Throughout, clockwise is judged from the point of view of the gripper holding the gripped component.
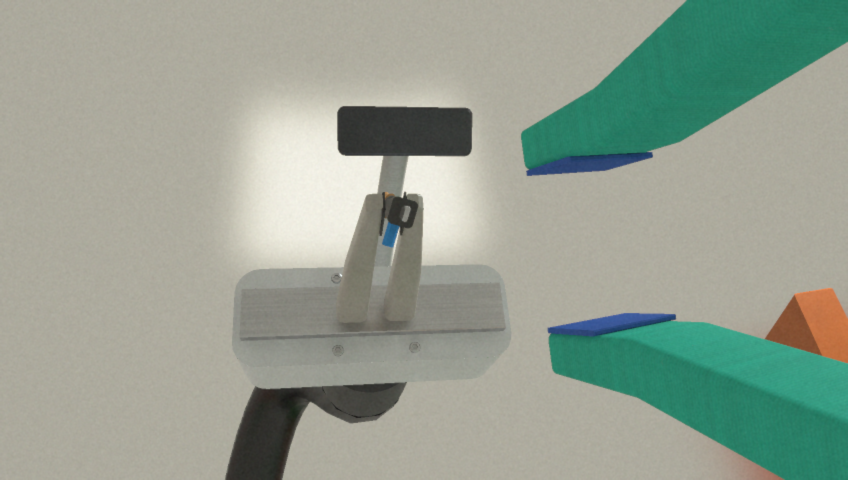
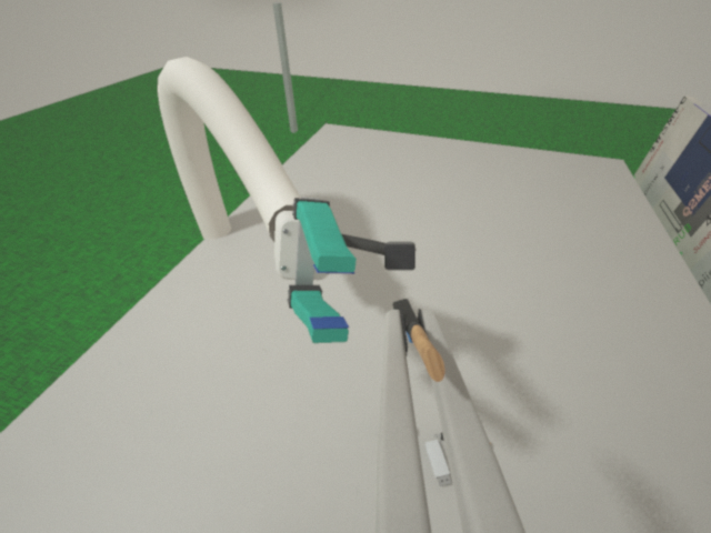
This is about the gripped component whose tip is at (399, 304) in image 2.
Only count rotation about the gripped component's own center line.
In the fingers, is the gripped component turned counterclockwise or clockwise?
Counterclockwise

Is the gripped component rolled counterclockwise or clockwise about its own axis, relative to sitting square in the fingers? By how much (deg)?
17° counterclockwise
